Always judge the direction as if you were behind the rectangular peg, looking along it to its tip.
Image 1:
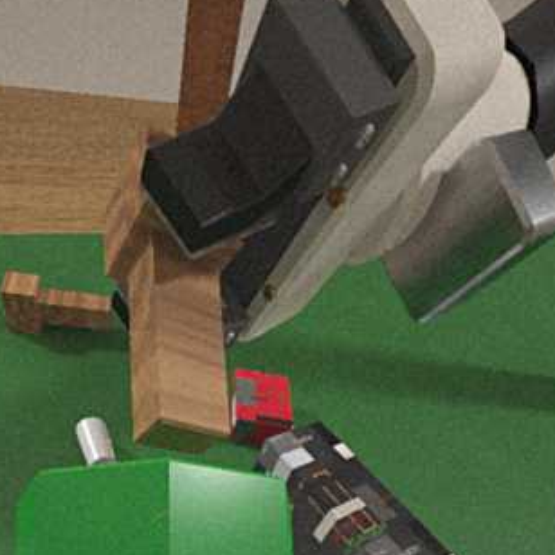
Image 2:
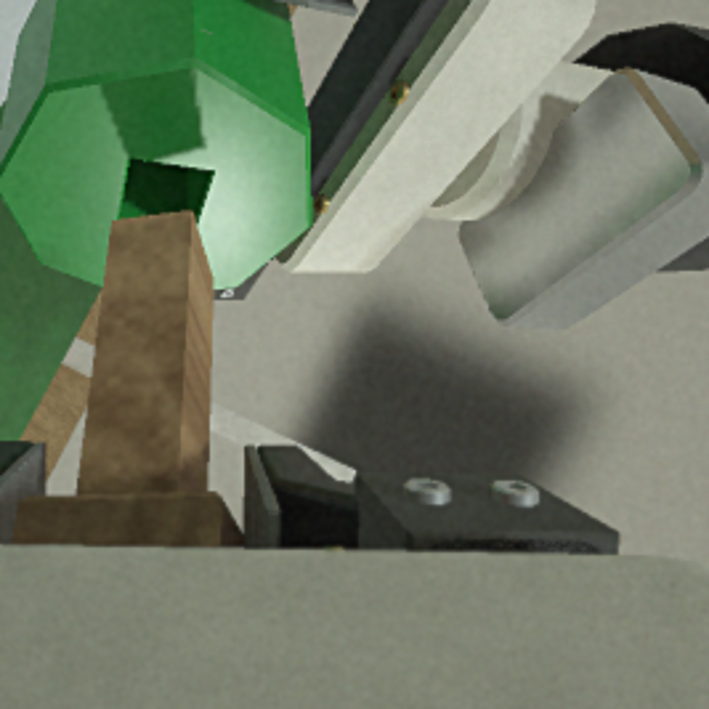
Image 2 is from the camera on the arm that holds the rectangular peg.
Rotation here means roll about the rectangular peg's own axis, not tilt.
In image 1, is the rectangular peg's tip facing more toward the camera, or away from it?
toward
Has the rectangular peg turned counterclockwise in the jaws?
yes
